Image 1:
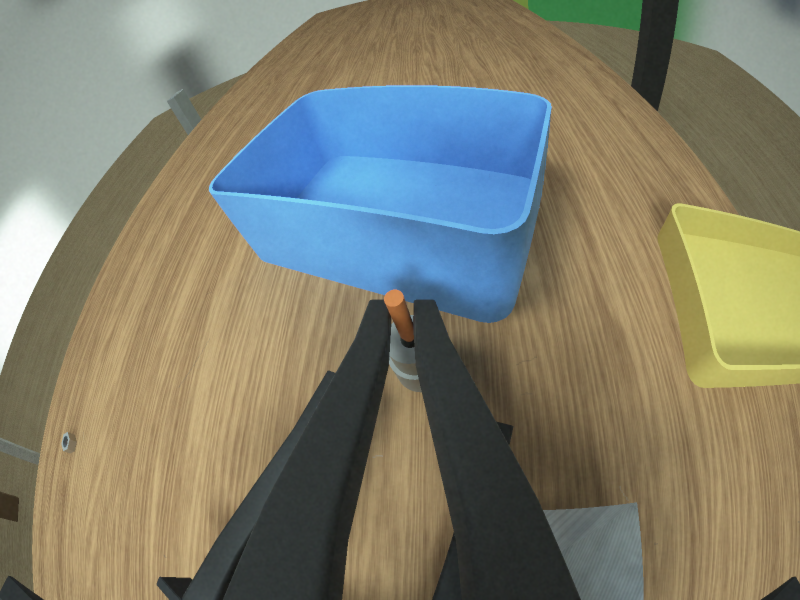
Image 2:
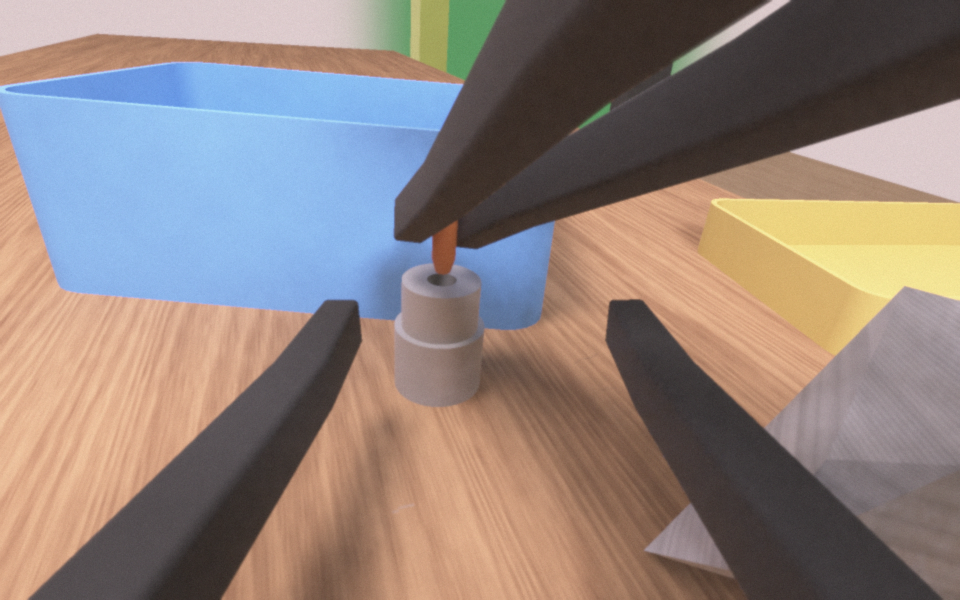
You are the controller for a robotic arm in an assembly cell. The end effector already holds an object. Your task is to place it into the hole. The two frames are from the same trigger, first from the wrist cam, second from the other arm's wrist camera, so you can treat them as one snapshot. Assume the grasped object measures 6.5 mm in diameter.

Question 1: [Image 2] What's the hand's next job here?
It's lined up and straight, so guide it straight in.
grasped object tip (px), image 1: (409, 336)
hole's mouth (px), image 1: (410, 338)
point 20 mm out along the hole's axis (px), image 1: (401, 315)
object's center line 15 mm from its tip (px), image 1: (402, 319)
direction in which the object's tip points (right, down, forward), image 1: [0.19, 0.52, 0.83]
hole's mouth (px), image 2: (441, 279)
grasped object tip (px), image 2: (442, 270)
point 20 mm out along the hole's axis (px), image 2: (445, 210)
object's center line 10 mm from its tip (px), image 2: (444, 236)
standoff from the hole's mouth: 0.0029 m
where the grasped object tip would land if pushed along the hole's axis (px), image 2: (442, 280)
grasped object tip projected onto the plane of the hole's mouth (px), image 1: (410, 339)
